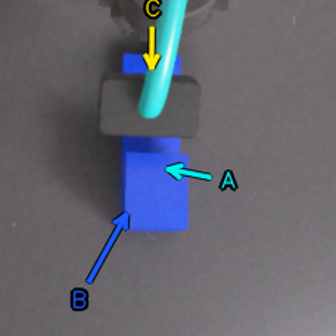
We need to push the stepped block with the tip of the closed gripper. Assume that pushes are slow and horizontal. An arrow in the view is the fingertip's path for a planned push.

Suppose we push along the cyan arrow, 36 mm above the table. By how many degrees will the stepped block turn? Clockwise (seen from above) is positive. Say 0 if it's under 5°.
0
